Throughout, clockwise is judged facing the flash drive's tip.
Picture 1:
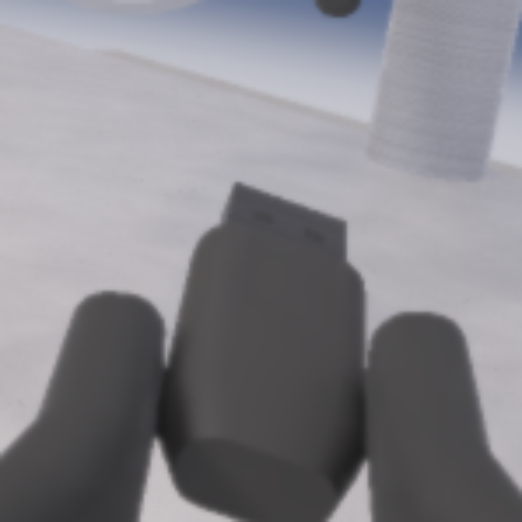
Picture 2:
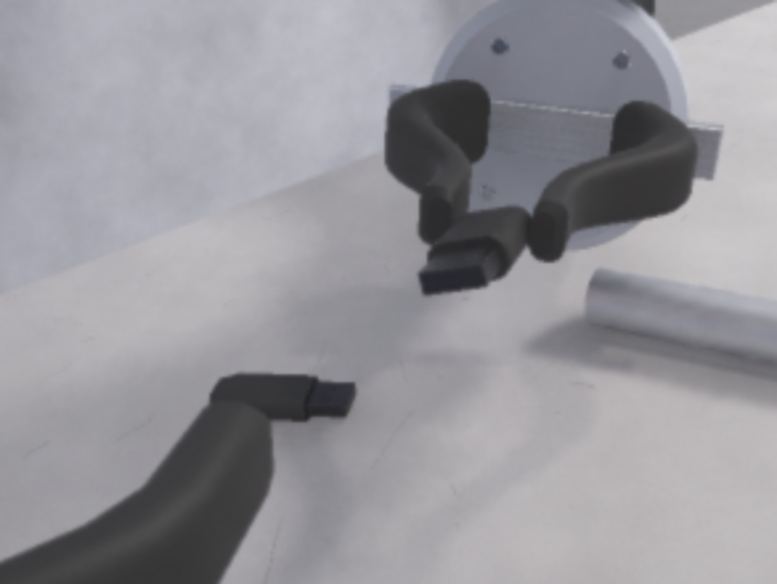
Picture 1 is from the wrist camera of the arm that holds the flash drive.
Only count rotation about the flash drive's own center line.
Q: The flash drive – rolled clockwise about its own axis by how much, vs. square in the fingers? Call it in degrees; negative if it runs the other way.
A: -17
